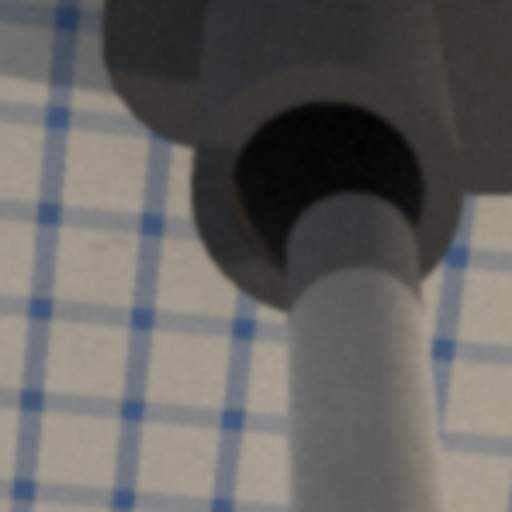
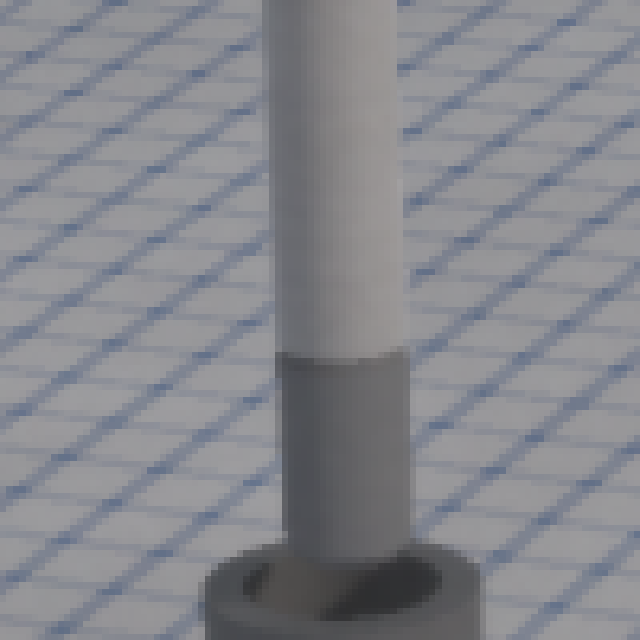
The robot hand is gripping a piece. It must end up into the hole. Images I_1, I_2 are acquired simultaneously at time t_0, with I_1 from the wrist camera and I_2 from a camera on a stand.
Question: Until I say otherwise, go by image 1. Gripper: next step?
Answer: Move the piece 2.7 mm towards the camera. Then push it straight in.
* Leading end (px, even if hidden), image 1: [351, 248]
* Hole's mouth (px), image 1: [327, 193]
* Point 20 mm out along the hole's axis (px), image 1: [332, 305]
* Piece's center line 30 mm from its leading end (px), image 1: [363, 438]
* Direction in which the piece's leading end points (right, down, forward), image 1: [-0.07, -0.35, 0.93]
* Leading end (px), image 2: [349, 550]
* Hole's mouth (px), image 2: [342, 583]
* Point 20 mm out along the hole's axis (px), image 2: [330, 292]
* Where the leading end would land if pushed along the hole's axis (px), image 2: [351, 600]
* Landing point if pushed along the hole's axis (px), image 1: [350, 229]
